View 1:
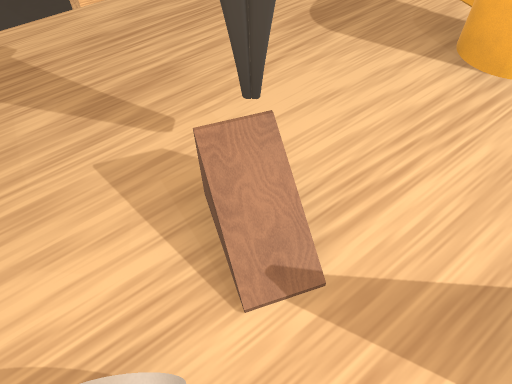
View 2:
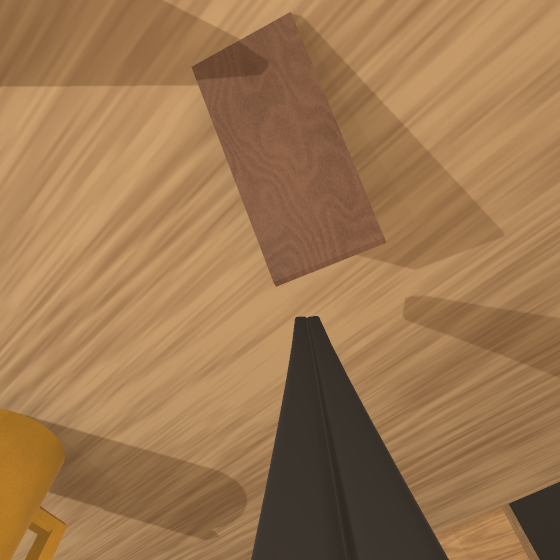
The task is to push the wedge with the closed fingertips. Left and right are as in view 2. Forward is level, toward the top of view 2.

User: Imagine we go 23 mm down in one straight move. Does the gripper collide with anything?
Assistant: No
